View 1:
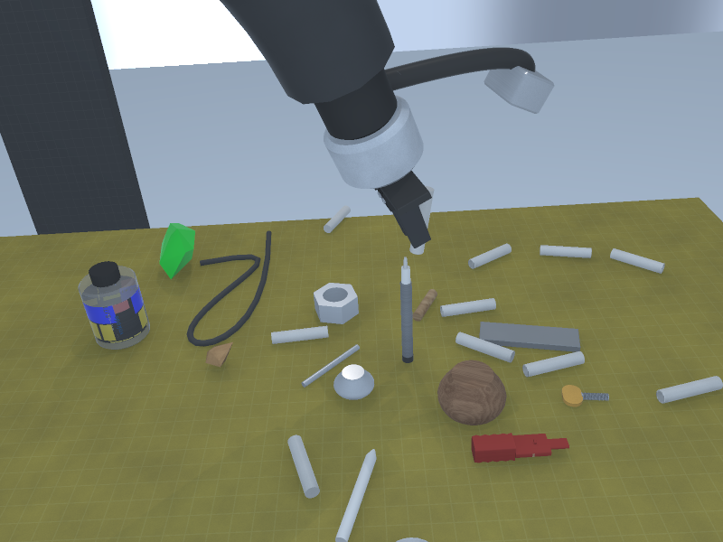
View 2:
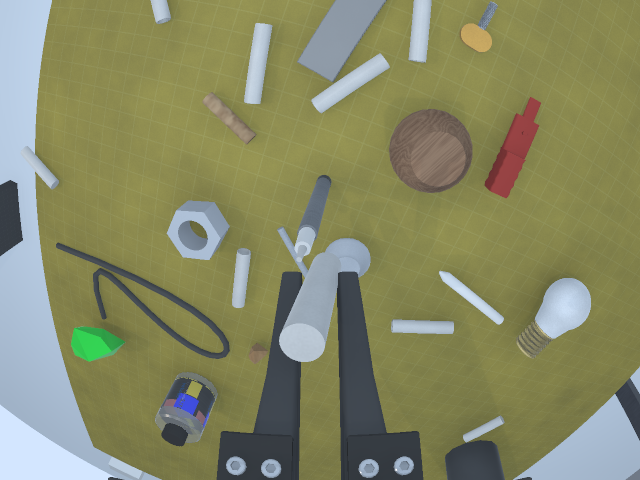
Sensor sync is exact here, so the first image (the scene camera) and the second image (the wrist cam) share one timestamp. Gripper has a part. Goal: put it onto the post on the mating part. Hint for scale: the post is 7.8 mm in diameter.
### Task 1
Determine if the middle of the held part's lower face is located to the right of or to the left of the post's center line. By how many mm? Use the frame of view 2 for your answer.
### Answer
Right, 10.9 mm

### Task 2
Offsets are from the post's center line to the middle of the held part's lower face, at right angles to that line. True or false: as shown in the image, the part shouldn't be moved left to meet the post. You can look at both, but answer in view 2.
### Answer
False

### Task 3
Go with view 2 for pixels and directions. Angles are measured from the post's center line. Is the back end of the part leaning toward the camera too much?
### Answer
Yes

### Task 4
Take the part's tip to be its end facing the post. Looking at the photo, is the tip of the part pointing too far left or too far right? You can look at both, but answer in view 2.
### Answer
It's pointing too far right.

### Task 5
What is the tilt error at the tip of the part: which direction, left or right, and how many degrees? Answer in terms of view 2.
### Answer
Right, 4°

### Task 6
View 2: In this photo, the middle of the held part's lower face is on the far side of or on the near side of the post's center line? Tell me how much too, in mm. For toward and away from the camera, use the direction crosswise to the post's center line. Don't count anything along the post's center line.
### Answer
Near side, 7.1 mm
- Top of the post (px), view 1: [405, 257]
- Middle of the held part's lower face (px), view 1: [416, 251]
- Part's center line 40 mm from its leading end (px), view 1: [424, 203]
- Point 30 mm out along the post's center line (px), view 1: [404, 224]
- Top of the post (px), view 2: [299, 259]
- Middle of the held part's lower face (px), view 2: [326, 265]
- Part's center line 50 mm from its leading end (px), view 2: [303, 338]
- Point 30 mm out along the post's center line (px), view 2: [285, 304]
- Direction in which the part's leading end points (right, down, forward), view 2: [0.13, -0.28, 0.95]
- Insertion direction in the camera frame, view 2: [0.11, -0.45, 0.89]
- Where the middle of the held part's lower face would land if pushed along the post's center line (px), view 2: [329, 251]
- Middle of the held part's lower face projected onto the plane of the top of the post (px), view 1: [416, 263]

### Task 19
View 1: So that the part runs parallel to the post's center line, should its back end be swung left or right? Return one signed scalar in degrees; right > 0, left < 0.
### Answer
-9

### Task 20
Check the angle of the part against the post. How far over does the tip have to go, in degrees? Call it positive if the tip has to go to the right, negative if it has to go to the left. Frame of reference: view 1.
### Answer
+9°
